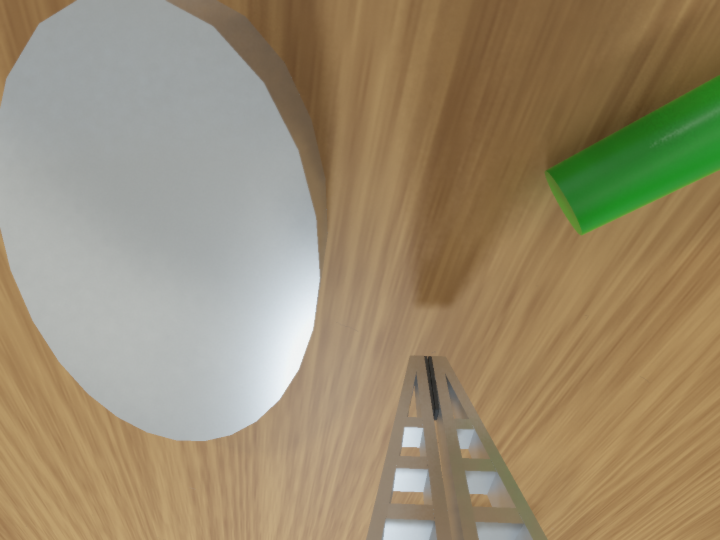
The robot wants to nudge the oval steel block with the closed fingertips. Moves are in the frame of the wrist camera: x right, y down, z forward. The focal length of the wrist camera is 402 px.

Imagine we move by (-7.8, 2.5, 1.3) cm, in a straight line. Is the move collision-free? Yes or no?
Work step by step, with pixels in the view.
Path of the gripper's tip: (426, 361) to (175, 432)
Height above the table: 1.1 cm to 1.8 cm
After 4.1 cm, a finger hits the oval steel block at (272, 404).
Answer: No
